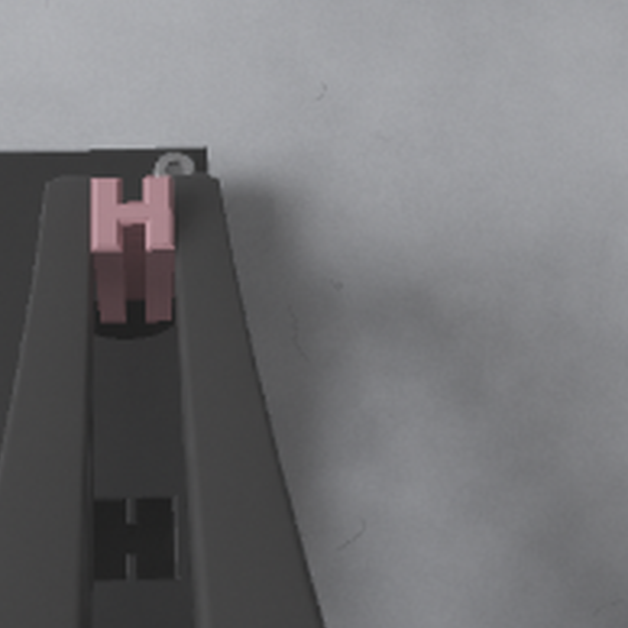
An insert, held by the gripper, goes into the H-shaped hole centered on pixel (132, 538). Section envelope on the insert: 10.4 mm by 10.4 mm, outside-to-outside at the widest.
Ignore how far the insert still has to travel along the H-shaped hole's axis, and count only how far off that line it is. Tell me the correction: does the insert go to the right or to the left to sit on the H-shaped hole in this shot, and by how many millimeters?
To the left, 1 millimeter
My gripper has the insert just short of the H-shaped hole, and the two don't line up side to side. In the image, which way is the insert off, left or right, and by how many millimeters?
Right, 1 mm
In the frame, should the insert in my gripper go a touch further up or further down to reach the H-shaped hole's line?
down
